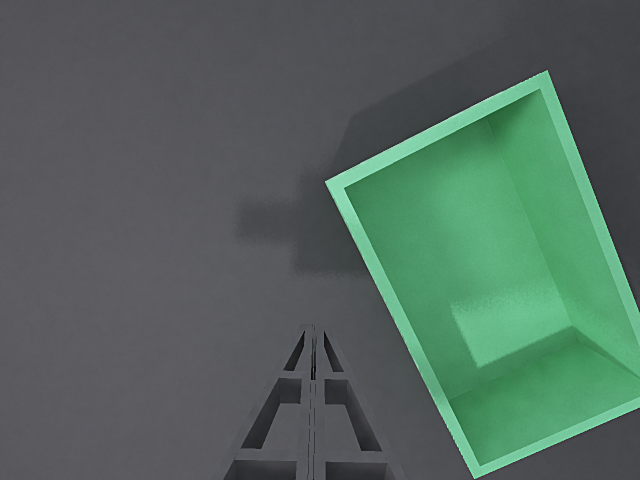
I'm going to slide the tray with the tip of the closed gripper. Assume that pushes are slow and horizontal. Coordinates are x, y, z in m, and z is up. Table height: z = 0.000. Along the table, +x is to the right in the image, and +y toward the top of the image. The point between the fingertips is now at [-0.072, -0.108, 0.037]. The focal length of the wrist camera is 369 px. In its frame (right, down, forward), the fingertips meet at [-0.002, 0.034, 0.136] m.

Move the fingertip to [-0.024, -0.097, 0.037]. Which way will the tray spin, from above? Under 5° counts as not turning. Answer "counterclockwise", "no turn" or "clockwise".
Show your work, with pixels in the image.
The push goes from [314, 330] to [445, 301].
In the image, it goes mostly right.
The center of mass is at [474, 273]. Projected to the push's height, it's at [498, 288].
The push's line passes through the center of mass.
Pushing right, through the center of mass, slides it with almost no turn.
Answer: no turn

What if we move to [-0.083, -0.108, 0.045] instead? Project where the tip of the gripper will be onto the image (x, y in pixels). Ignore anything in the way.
[282, 339]

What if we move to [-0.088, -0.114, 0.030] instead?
[273, 338]
